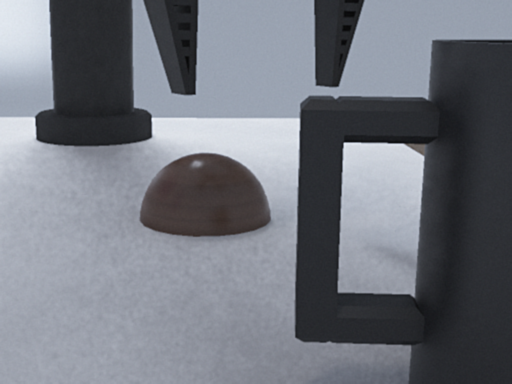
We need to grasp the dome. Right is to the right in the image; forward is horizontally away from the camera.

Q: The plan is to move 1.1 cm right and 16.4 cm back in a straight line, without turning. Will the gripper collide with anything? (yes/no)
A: yes
